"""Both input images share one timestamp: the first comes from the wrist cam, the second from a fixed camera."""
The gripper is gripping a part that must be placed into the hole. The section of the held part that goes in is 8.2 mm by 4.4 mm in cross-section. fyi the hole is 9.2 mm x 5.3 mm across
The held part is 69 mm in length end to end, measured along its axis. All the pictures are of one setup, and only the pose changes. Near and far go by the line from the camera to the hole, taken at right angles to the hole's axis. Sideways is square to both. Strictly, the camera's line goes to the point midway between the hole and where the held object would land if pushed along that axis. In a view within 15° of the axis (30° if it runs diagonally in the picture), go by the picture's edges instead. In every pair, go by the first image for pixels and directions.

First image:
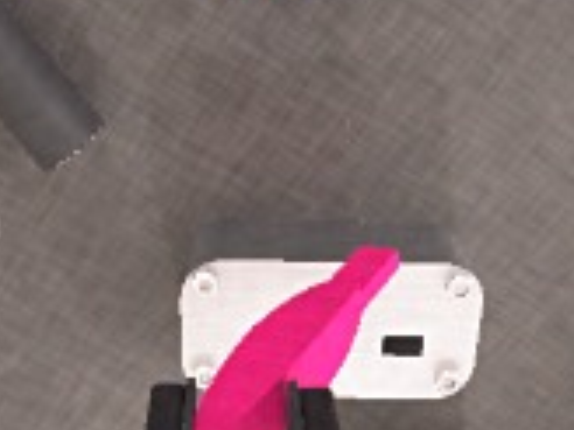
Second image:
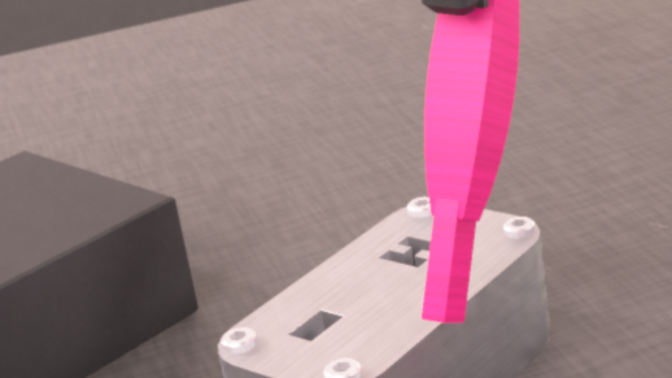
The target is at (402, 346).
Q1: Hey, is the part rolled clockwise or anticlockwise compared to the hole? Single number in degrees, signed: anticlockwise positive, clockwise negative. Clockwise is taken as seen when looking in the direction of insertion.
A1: 9
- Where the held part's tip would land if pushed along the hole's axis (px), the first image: (378, 251)
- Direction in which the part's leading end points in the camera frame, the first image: [0.53, -0.40, 0.74]

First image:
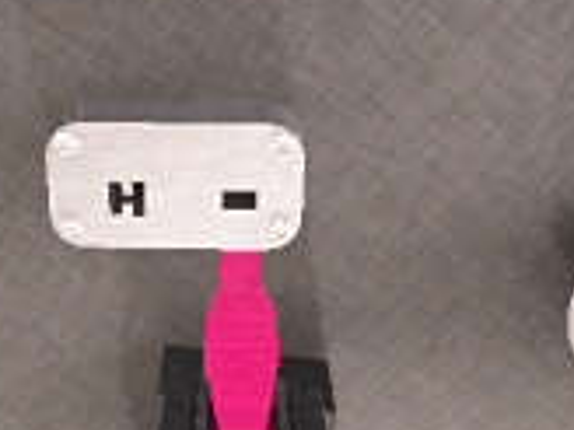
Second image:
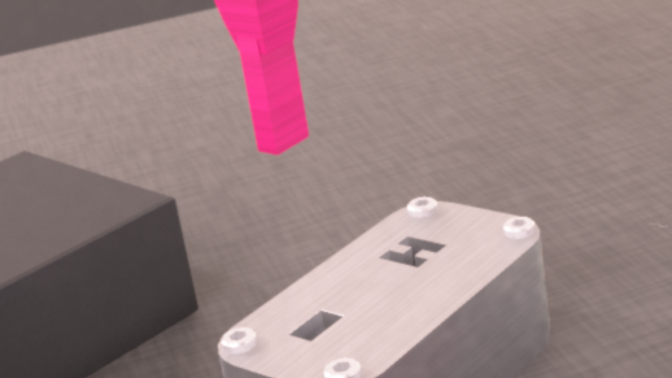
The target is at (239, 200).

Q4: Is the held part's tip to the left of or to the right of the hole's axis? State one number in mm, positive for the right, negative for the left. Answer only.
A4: 0.0

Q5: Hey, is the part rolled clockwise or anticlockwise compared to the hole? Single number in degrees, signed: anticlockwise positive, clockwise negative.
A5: 0
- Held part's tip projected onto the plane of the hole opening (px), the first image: (239, 200)
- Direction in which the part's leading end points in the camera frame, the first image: [0.04, -0.39, 0.92]

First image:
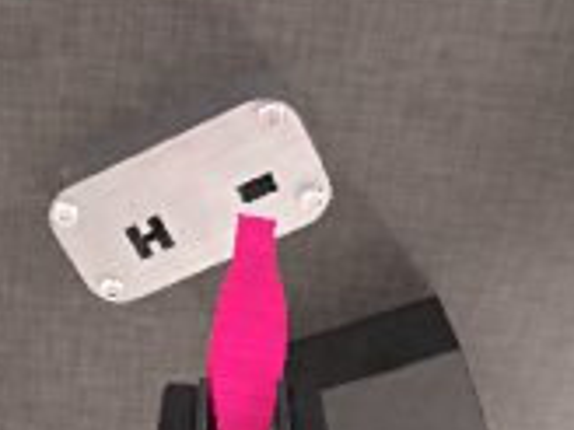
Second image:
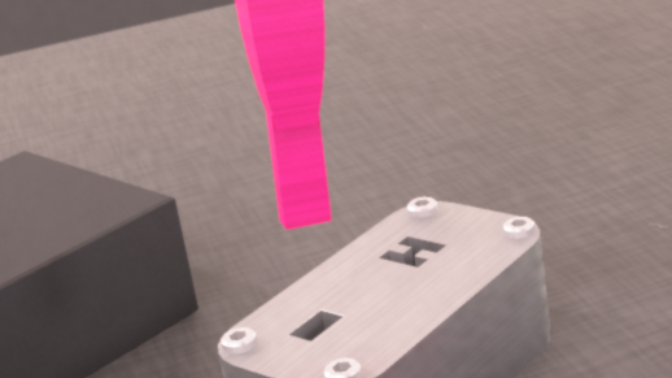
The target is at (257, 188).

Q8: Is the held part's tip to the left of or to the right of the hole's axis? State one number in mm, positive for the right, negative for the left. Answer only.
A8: -1.2

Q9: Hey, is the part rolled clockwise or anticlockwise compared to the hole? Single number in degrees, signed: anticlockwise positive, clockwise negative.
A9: -35
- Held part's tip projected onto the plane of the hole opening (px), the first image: (251, 187)
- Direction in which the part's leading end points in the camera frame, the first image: [0.09, -0.52, 0.85]

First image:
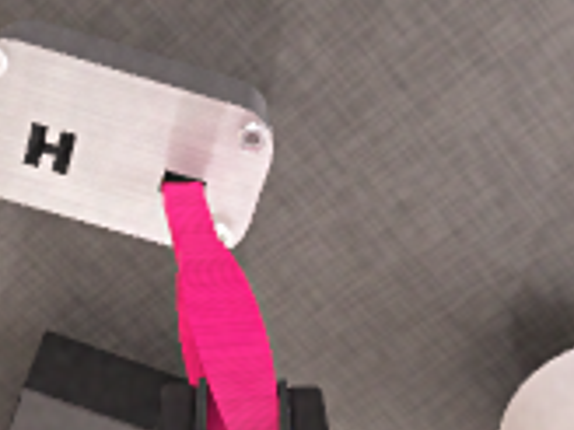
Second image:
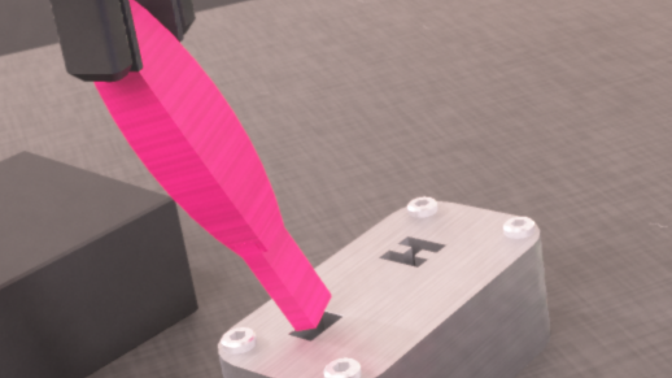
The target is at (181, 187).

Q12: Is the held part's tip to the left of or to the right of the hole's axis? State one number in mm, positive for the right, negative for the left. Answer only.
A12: 0.0

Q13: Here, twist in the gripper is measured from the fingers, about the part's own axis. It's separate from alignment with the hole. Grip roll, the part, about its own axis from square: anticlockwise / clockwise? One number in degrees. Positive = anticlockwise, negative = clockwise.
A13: -5

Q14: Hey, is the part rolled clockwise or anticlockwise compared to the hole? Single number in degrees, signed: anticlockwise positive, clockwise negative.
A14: 13
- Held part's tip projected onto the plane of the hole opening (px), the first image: (181, 187)
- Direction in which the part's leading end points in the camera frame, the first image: [-0.18, -0.64, 0.74]

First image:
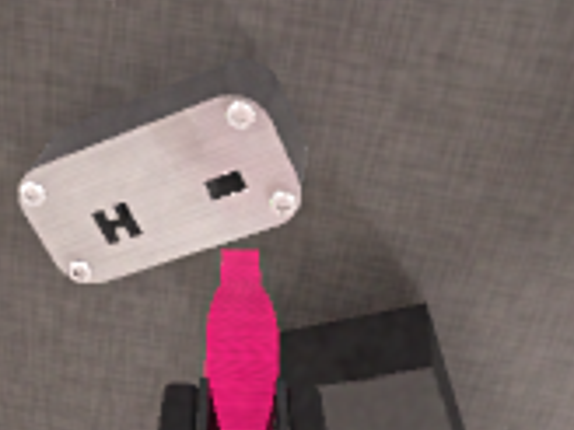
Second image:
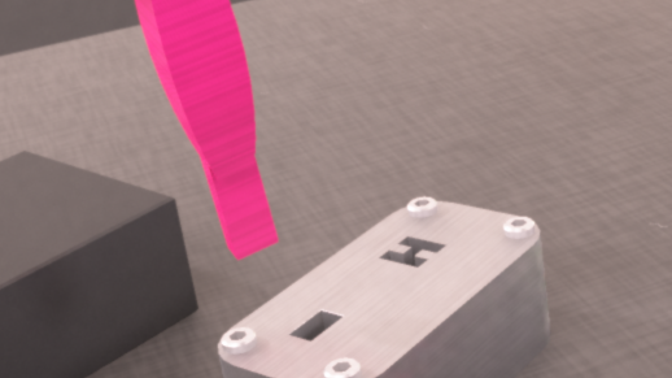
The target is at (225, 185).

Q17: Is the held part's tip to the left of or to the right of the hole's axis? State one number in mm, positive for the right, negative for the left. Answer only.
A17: 7.3

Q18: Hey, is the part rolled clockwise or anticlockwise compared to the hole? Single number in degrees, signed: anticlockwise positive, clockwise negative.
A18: -27
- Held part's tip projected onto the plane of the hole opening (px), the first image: (246, 227)
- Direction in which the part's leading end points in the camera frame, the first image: [0.04, -0.39, 0.92]

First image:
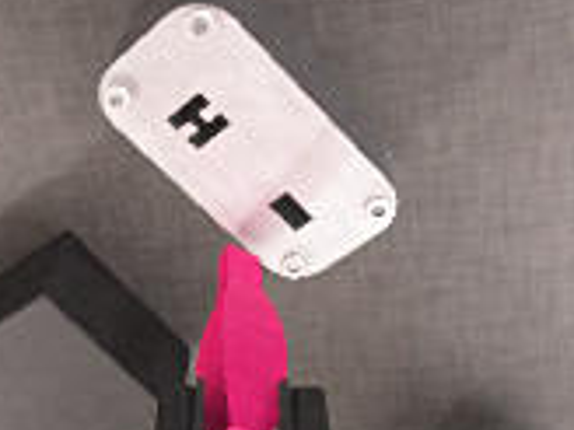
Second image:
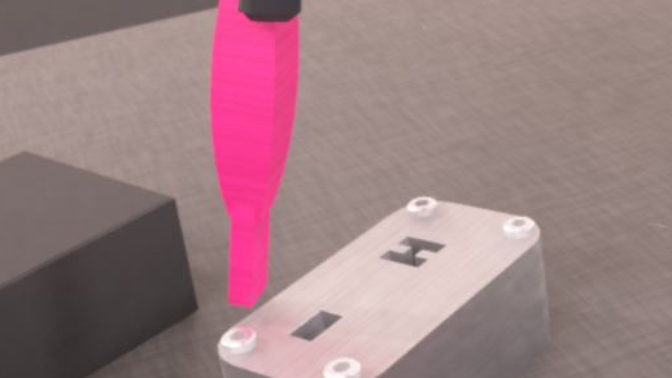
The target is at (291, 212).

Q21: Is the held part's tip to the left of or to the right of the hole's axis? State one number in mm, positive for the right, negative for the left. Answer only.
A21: -10.5

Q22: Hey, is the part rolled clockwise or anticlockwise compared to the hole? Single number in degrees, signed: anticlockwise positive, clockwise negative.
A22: 22
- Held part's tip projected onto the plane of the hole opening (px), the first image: (240, 250)
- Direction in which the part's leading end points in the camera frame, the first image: [0.04, -0.39, 0.92]
